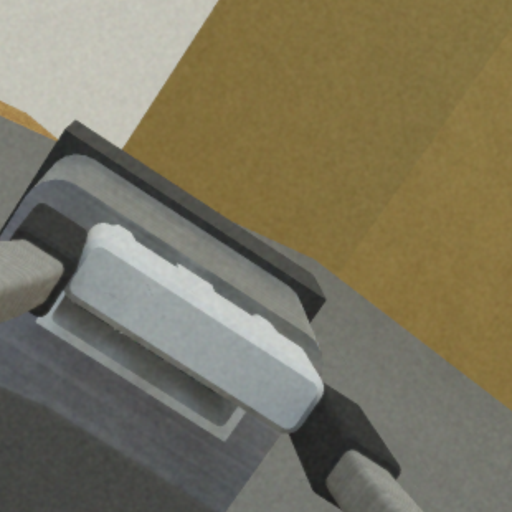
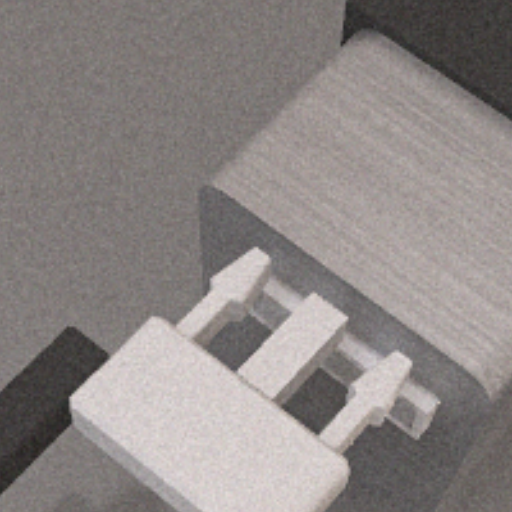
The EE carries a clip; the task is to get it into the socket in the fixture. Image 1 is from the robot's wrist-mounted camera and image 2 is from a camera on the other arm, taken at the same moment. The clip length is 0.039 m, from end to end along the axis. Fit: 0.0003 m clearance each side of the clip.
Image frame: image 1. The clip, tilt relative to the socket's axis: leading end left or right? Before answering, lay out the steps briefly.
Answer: Leading end at (183, 290)
30 mm back along its center line: (191, 326)
If it were straight, that would be at (184, 335)
The difference has a component of 7.7 px right
At about 7.09 px/mm, that's 7.7 / 7.09 = 1.1 mm
Its back end leans asin(1.1 / 30) = 2° that way, so its leading end points left
=> Left

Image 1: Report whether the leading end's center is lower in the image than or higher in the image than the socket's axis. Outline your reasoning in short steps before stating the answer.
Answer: Leading end at (183, 290), socket at (147, 357)
Gap along the axis ≈ 0.4 mm
Pushed straight in, it lands at (183, 289)
Its miss has a component of 68.7 px up in the image
Scale that way ≈ 5.83 px/mm
Offset = 68.7 / 5.83 = 11.8 mm
=> Higher

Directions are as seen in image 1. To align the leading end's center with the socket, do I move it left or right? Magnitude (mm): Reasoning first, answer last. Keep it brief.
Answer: Leading end at (183, 290), socket at (147, 357)
Gap along the axis ≈ 0.4 mm
Pushed straight in, it lands at (183, 289)
Its miss has a component of 36.0 px right
Scale that way ≈ 6.0 px/mm
Offset = 36.0 / 6.0 = 6.0 mm
=> Left, 6.0 mm

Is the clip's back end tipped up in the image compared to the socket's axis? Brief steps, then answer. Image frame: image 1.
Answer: Leading end at (183, 290)
30 mm back along its center line: (191, 326)
If it were straight, that would be at (184, 335)
The difference has a component of 9.0 px up in the image
At about 6.87 px/mm, that's 9.0 / 6.87 = 1.3 mm
Its back end leans asin(1.3 / 30) = 2° that way, so its leading end points down in the image
=> Yes
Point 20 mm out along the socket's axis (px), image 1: (143, 393)
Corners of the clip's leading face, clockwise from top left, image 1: (116, 223), (271, 323), (250, 355), (94, 256)
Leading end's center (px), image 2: (329, 314)
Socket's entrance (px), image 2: (330, 358)
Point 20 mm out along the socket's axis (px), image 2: (253, 444)
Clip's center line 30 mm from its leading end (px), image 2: (202, 449)
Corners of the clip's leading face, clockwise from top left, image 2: (254, 245), (413, 362), (405, 383), (251, 270)
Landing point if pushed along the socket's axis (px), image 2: (331, 312)
